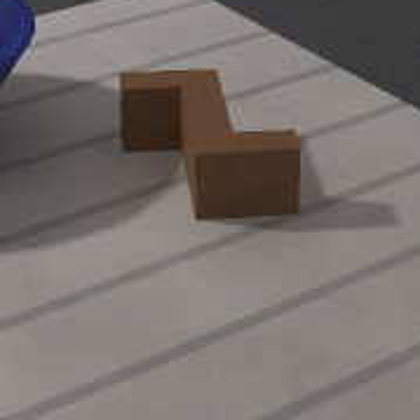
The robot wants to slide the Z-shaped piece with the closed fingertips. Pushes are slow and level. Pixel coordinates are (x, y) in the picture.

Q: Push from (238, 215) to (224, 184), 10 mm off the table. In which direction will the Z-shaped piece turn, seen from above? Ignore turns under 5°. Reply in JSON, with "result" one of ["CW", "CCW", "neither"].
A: {"result": "neither"}
